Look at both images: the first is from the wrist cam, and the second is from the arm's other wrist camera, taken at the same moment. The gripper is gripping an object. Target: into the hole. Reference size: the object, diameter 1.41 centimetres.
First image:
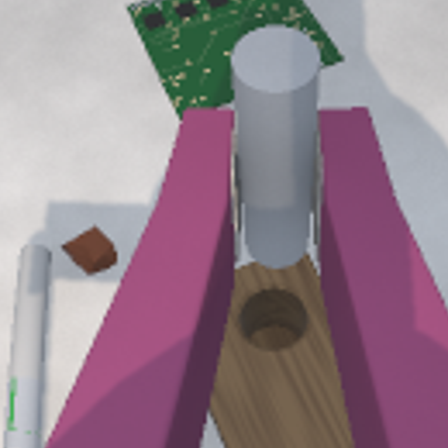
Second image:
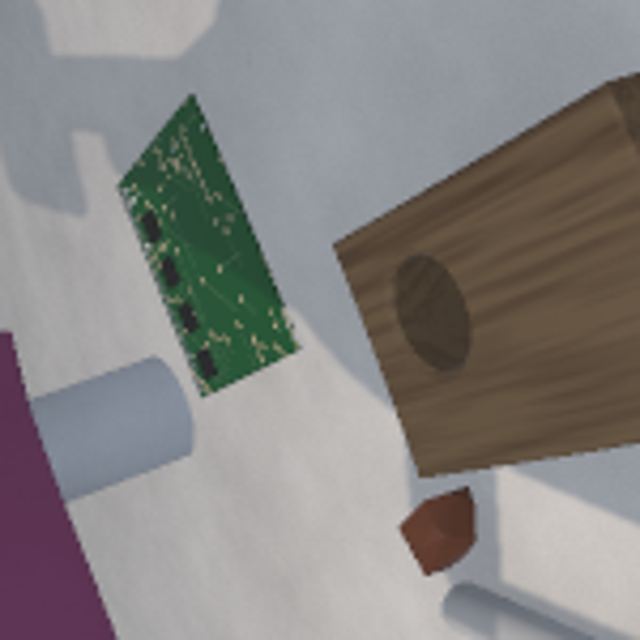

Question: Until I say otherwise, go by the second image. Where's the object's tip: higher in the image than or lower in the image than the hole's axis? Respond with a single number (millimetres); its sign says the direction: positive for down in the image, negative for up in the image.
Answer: -1
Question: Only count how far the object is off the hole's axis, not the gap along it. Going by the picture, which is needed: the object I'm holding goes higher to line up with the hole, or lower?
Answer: lower
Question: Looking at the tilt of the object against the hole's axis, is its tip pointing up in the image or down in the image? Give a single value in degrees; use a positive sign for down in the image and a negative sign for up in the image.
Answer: 0.0
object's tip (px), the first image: (277, 239)
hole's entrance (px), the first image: (273, 316)
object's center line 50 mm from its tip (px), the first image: (276, 102)
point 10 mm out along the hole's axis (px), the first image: (273, 302)
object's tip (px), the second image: (168, 406)
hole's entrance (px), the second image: (425, 315)
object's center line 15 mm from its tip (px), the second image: (66, 444)
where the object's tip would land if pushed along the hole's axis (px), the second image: (422, 308)
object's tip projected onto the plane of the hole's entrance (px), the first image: (277, 314)
